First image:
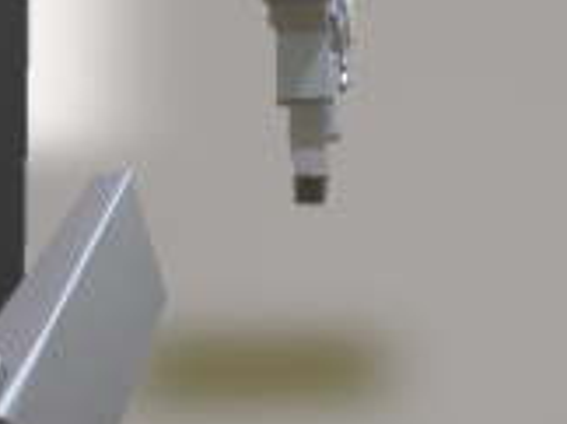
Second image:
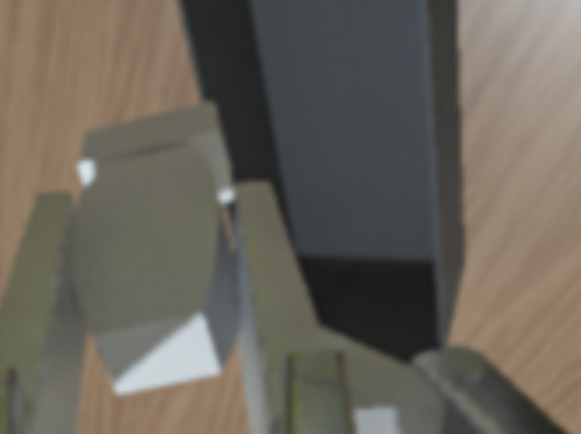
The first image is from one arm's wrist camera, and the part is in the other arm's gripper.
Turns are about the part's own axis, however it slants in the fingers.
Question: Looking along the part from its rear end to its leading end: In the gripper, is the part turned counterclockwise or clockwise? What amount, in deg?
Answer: Counterclockwise, 12°
